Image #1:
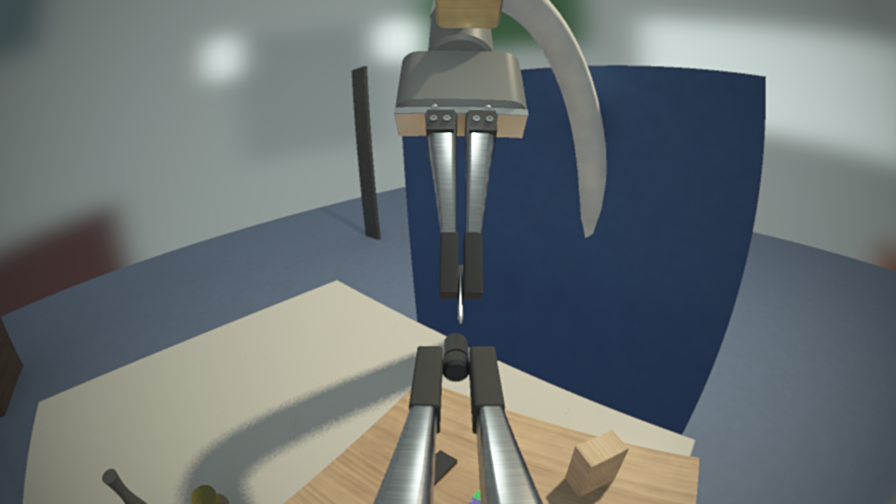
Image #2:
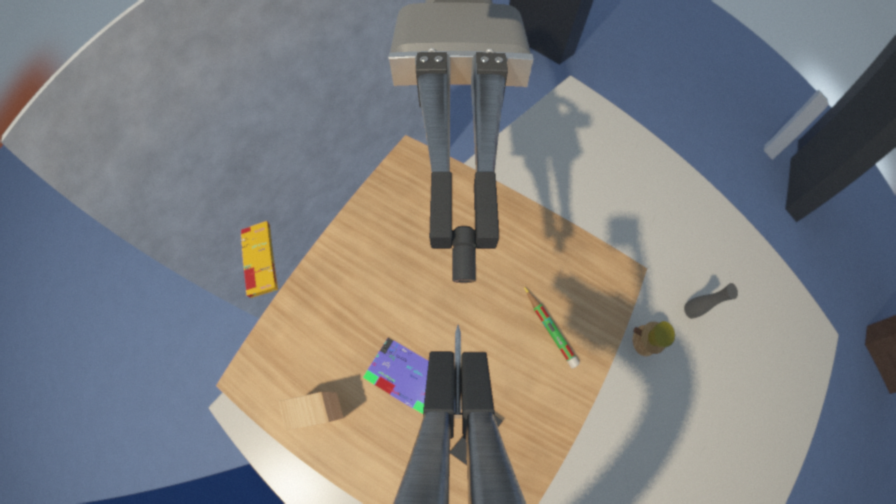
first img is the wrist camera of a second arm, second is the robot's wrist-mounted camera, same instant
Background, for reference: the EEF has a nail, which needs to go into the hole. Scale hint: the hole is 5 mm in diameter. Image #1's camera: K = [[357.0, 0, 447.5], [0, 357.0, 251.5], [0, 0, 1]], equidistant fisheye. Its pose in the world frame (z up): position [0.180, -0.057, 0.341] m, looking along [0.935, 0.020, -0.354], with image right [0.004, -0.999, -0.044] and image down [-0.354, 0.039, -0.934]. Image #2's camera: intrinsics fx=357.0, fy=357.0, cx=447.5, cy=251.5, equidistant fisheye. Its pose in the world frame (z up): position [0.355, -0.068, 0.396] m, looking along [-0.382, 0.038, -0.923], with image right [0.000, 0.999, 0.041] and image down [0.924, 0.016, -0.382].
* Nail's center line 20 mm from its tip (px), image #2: (457, 368)
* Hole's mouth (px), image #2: (464, 281)

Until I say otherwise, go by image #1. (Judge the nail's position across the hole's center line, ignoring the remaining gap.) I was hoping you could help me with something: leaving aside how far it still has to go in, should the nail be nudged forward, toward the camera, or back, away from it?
back

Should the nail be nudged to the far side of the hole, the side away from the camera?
Yes
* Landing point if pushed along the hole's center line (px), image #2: (458, 280)
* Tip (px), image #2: (458, 324)
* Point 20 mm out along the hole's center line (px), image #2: (464, 328)
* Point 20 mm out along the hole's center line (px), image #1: (455, 324)
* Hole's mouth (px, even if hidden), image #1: (455, 343)
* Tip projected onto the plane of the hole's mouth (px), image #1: (461, 341)
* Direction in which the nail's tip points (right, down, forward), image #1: [-0.02, 0.63, -0.78]
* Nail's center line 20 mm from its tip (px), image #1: (460, 294)
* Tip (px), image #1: (460, 323)

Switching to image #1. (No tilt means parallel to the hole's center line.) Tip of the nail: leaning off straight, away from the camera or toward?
Away
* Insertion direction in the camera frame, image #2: [0.01, -0.97, 0.26]
